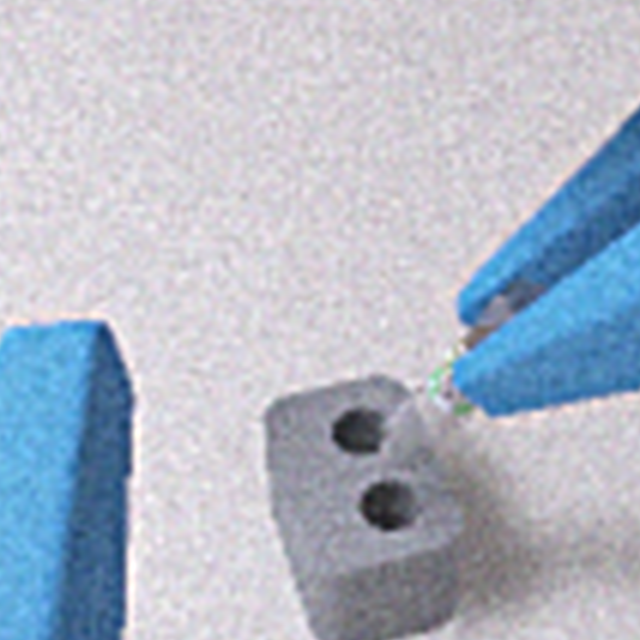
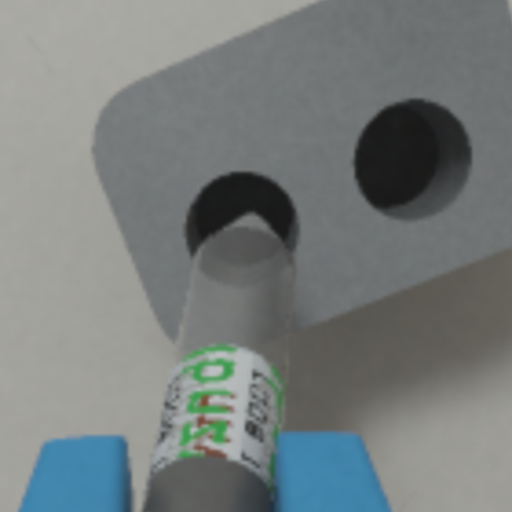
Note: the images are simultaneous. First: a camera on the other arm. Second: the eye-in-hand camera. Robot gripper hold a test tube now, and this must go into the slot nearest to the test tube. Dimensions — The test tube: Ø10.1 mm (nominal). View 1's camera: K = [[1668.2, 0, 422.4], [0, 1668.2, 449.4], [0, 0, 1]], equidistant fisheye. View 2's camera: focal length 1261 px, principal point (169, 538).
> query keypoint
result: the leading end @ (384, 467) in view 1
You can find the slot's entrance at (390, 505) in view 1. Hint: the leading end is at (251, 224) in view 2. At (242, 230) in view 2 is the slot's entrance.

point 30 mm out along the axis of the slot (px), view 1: (391, 403)
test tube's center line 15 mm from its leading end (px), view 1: (420, 428)
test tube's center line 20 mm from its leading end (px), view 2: (234, 339)
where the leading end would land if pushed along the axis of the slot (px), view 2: (251, 218)
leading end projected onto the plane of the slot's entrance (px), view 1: (384, 500)

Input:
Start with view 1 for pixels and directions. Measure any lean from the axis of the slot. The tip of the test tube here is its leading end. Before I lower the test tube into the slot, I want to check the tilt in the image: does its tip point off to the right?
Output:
No

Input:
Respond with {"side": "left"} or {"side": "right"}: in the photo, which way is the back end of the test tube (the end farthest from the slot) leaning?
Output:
{"side": "right"}

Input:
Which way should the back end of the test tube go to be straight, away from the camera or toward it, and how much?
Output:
Away from the camera, 6.8 degrees.

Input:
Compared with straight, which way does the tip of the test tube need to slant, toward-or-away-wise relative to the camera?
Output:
Toward the camera

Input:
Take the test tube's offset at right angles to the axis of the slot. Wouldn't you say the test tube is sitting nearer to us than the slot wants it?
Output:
No

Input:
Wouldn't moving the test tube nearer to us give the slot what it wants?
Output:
Yes

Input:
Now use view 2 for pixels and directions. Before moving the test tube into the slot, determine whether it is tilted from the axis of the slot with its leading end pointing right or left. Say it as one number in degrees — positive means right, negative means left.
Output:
3.9
